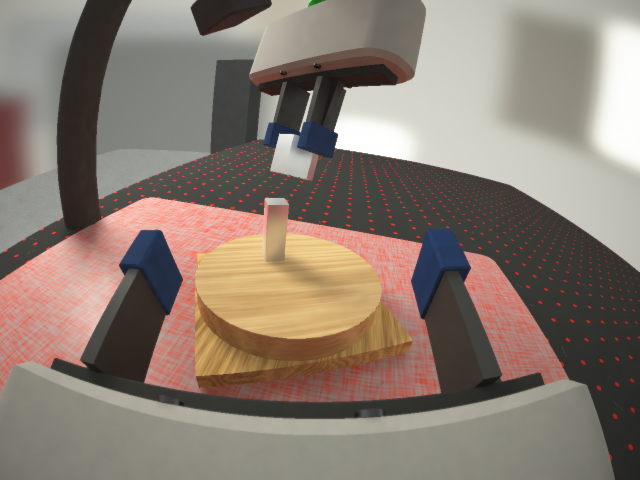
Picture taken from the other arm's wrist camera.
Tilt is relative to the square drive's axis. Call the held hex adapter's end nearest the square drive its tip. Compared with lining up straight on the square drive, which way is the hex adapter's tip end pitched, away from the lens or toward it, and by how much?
Toward the lens, 14°

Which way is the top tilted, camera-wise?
Away from the camera.

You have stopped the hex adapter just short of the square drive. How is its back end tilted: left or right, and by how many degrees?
Right, 9°

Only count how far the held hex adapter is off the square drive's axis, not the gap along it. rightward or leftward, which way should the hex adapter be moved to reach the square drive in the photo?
leftward

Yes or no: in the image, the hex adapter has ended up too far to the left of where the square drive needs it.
No

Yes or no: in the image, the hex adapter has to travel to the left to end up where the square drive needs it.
Yes

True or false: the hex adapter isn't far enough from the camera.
False
